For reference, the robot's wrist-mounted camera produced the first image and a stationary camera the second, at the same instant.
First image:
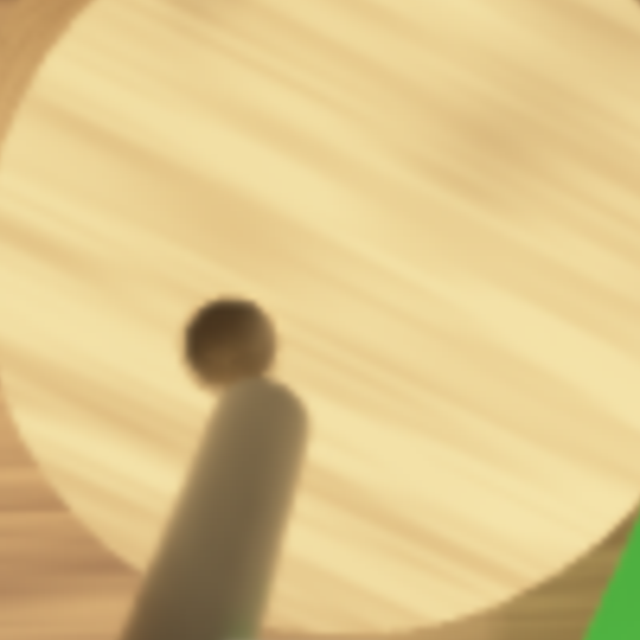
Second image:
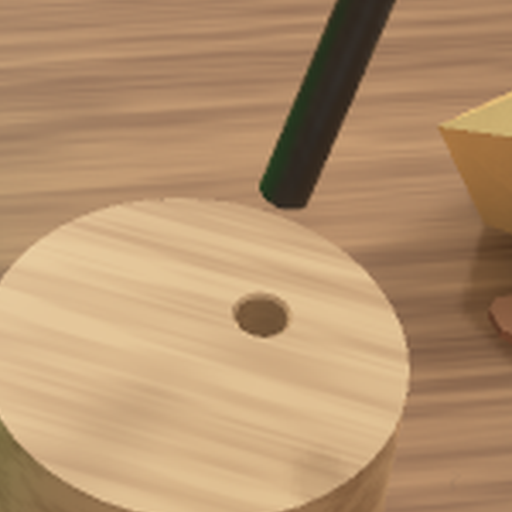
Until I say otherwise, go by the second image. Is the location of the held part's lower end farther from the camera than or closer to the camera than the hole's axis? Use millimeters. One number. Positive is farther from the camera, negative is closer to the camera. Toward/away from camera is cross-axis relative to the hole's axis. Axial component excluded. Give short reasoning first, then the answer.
The second image: tip at (284,192), hole at (262,314)
The first image: tip at (260,428), hole at (231,344)
Let g be the gap along the axis, d the offset away from the second image's camera, and s the offset to the right in the second image
s ≈ 0.6 mm
In the second image it looks 14.5 mm out along the axis: 0.68 g + 0.73 d = 14.5
In the first image it looks -1.0 mm across the axis (right is positive): -0.72 d - 0.7 s = -1.0
Solving: g = 20.5 mm, d = 0.8 mm
=> 0.8

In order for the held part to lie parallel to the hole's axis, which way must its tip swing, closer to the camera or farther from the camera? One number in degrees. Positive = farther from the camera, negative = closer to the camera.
4

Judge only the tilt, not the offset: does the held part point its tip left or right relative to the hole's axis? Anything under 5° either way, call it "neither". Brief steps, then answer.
Tip at (284,192)
20 mm back along its center line: (338,64)
If it were straight, that would be at (302,65)
The difference has a component of 35.5 px right
At about 8.97 px/mm, that's 35.5 / 8.97 = 4.0 mm
Its back end leans asin(4.0 / 20) = 12° that way, so its tip points left
=> left
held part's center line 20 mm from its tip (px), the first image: (228,525)
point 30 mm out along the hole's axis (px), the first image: (295,458)
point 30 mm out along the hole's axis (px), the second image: (287,137)
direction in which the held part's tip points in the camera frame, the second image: [-0.29, 0.71, 0.64]
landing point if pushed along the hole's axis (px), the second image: (267,310)
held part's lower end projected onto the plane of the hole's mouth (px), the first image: (220,353)
